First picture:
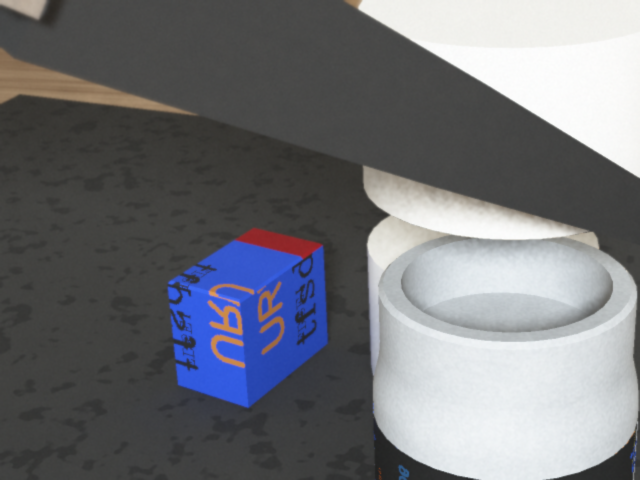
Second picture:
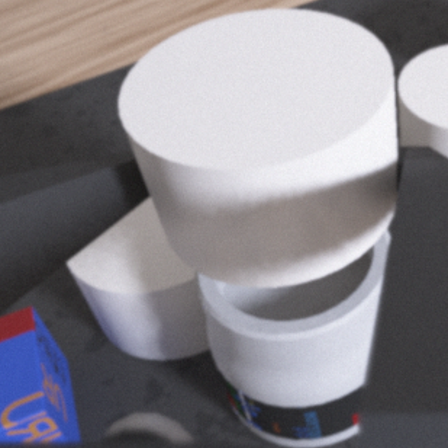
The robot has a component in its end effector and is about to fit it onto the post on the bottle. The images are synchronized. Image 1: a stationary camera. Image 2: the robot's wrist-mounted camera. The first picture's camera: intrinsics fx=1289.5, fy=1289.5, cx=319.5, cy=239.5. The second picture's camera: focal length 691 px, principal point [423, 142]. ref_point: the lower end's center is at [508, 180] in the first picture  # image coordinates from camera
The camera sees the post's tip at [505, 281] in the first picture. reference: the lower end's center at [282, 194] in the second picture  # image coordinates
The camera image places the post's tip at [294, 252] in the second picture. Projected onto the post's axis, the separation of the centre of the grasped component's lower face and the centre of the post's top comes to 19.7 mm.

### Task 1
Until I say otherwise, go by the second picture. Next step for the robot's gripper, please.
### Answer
It's lined up and straight, so push it straight on.
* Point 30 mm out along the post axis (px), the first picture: [508, 124]
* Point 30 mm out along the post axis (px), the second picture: [276, 159]
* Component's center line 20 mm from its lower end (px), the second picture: [268, 123]
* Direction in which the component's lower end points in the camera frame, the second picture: [0.01, 0.76, 0.66]
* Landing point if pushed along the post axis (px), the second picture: [294, 252]
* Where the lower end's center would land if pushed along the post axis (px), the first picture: [506, 280]
